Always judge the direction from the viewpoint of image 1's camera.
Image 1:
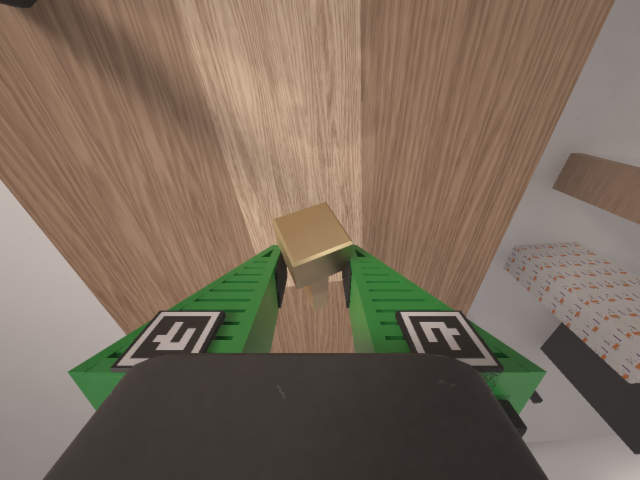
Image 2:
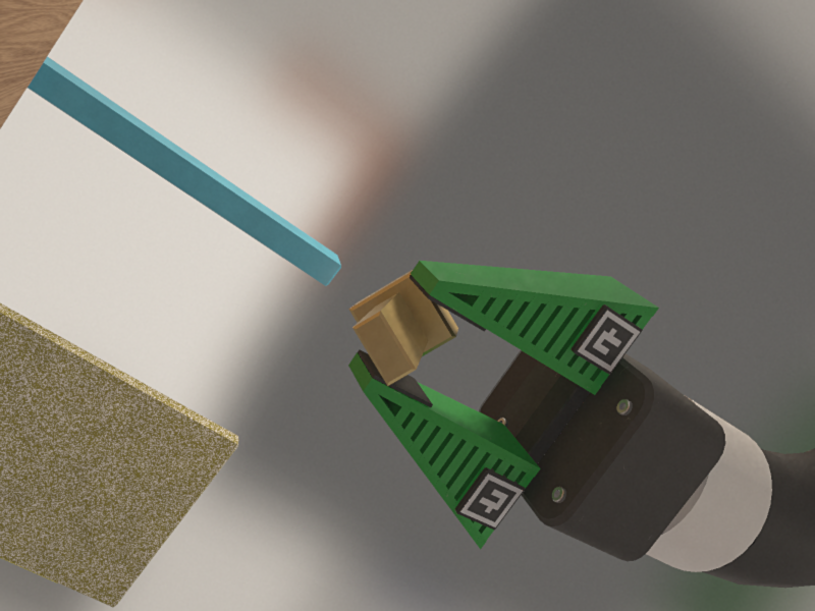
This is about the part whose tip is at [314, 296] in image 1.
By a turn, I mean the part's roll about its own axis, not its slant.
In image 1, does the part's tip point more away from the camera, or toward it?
Away

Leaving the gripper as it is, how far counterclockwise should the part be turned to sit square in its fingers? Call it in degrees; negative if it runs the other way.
-25

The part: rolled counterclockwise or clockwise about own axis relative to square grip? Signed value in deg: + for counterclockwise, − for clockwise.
25
